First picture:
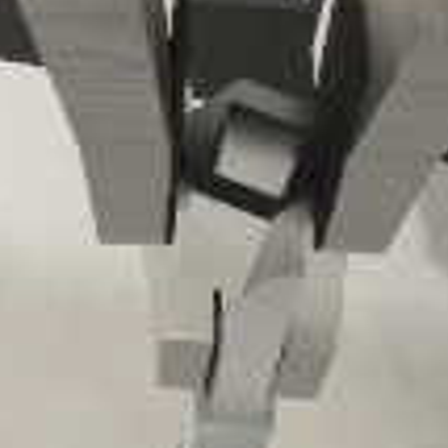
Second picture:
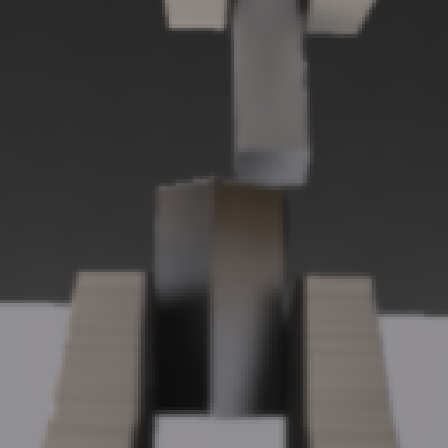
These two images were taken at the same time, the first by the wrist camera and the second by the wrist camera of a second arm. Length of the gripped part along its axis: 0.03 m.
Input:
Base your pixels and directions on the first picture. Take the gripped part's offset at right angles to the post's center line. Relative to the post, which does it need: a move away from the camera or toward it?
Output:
away
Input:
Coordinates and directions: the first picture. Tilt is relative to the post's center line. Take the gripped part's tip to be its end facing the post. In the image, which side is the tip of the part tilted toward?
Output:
Left
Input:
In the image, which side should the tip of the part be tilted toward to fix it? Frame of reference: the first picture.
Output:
Right
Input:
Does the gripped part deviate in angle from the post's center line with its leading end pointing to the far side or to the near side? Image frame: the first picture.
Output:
Far side
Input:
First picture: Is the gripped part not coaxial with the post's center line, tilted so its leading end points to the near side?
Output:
No
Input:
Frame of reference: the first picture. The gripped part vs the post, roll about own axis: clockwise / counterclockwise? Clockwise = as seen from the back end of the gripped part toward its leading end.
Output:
Clockwise
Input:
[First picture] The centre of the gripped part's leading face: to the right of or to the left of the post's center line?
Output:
Left
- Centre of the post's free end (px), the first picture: (271, 248)
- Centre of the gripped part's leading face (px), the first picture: (228, 236)
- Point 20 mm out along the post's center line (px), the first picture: (292, 164)
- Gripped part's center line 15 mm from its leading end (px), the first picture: (240, 195)
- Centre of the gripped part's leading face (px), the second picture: (223, 195)
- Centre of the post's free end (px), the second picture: (272, 167)
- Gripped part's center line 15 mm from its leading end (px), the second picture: (223, 305)
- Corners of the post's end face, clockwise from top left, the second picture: (238, 149), (310, 150), (303, 184), (236, 183)
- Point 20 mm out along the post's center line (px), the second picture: (275, 304)
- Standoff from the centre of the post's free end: 3.9 mm
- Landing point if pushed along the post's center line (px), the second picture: (223, 170)
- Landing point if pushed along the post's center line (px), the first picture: (226, 251)
